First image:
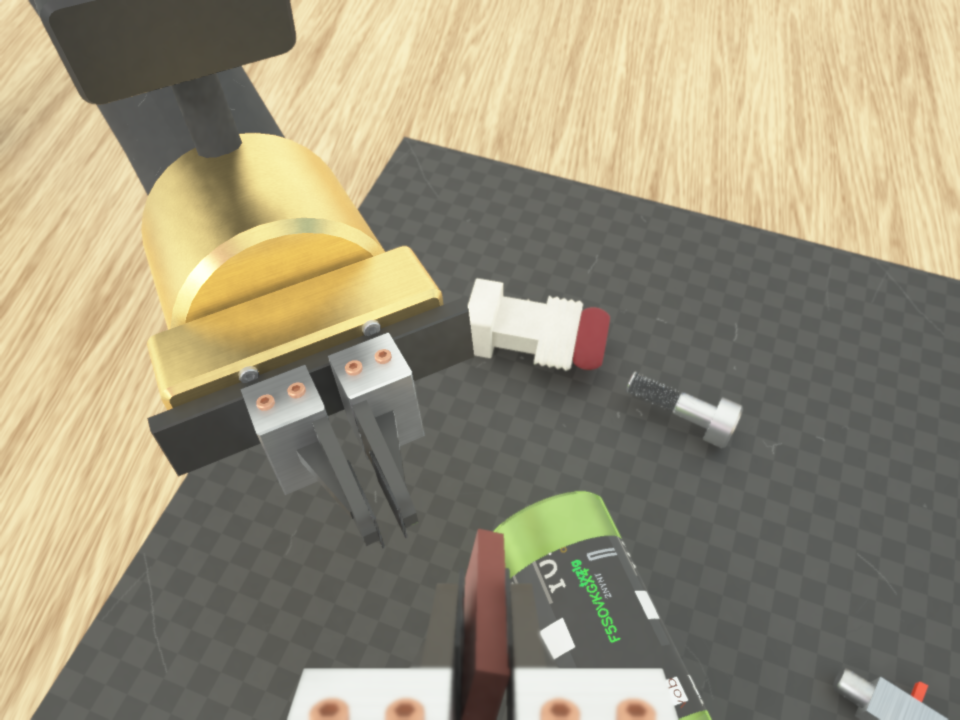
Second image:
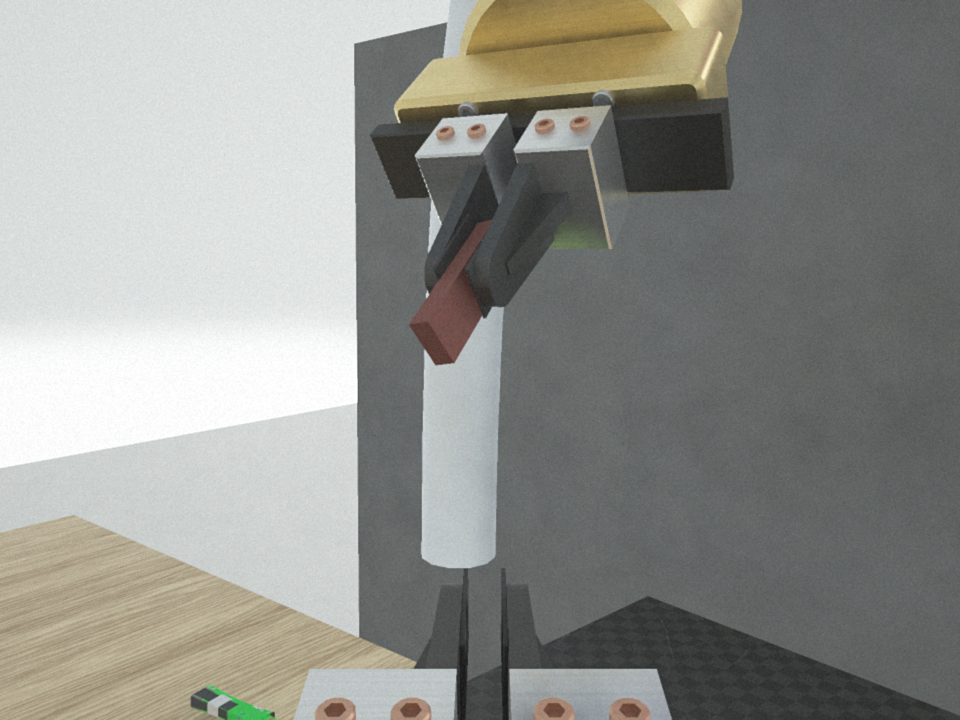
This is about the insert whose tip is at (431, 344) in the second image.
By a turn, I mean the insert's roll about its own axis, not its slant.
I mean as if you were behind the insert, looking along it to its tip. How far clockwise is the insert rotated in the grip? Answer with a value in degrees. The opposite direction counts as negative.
13
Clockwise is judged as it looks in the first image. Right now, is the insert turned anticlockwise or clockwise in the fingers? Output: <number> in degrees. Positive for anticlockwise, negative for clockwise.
-13
